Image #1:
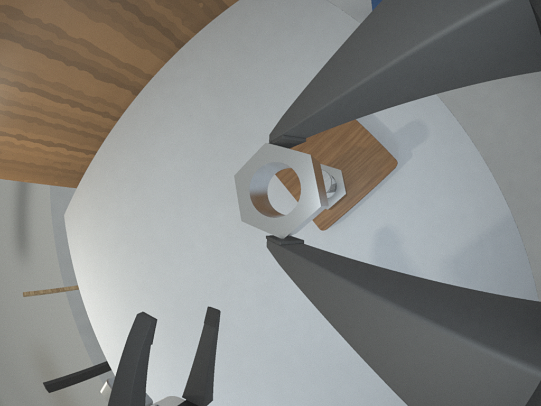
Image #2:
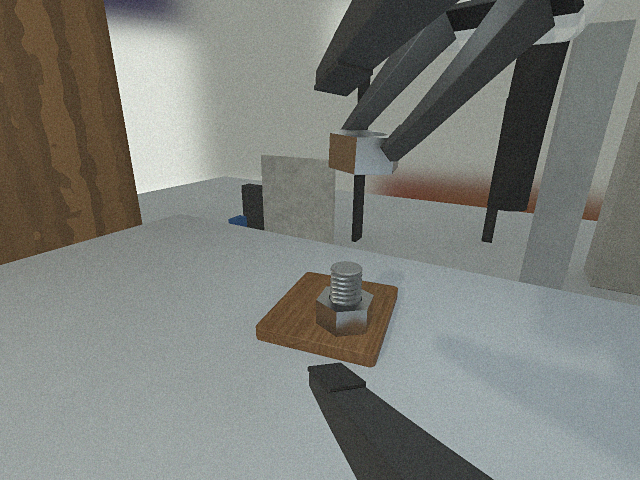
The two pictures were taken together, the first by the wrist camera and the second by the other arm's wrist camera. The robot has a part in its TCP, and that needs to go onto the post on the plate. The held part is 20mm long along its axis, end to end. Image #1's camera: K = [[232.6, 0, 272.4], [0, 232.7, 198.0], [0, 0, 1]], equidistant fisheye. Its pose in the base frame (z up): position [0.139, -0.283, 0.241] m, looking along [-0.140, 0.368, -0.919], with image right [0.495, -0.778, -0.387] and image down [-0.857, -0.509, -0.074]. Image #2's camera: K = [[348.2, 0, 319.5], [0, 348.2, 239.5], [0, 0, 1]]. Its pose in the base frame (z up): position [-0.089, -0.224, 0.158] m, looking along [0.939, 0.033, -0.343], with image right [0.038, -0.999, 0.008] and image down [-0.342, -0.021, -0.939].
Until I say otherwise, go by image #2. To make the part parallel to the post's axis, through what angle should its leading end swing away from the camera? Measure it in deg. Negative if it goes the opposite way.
-3.0
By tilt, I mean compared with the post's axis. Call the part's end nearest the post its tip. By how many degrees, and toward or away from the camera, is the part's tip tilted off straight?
3.0 degrees, away from the camera.
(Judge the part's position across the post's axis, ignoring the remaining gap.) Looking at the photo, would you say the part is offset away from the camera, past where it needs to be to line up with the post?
No
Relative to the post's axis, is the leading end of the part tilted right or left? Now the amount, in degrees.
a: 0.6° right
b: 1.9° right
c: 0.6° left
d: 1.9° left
d
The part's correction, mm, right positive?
-8.4 mm
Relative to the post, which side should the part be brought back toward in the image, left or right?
Left
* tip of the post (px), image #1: (318, 182)
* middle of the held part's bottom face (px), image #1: (289, 191)
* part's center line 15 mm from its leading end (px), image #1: (278, 190)
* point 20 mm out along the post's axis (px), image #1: (312, 178)
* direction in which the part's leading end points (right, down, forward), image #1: [0.39, 0.01, 0.92]
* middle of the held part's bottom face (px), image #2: (363, 167)
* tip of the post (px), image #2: (346, 267)
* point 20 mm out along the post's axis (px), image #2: (347, 241)
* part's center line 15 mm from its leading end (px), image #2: (365, 142)
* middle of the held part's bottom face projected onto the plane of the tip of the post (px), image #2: (358, 275)
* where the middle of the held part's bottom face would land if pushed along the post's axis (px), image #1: (317, 200)
